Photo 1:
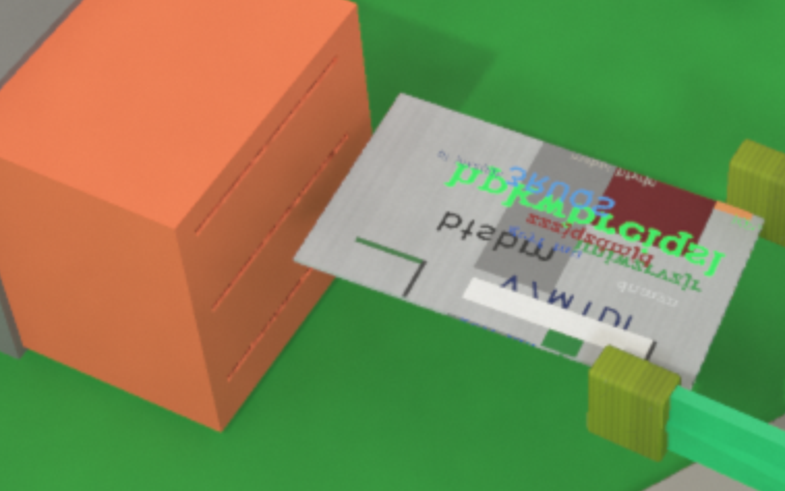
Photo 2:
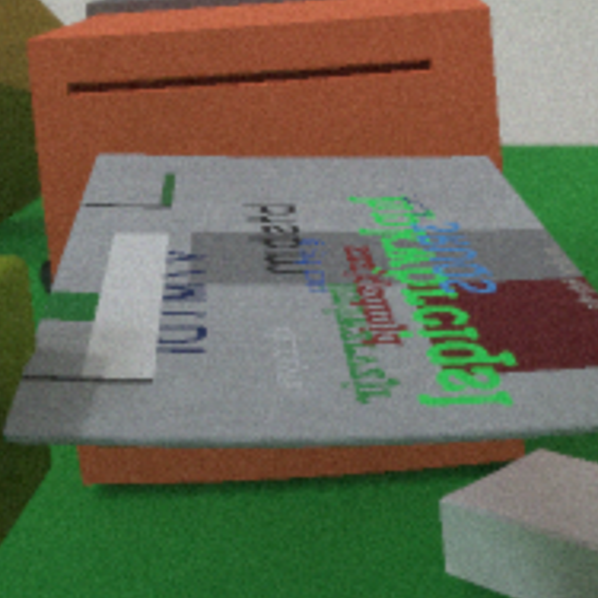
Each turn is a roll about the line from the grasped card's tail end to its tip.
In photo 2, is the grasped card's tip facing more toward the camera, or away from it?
Away
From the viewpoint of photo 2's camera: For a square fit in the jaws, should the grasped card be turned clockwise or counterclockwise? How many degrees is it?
Counterclockwise, 5°
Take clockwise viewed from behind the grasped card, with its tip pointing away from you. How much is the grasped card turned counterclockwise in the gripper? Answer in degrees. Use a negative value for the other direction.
-5
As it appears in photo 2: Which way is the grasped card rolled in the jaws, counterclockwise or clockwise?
Clockwise
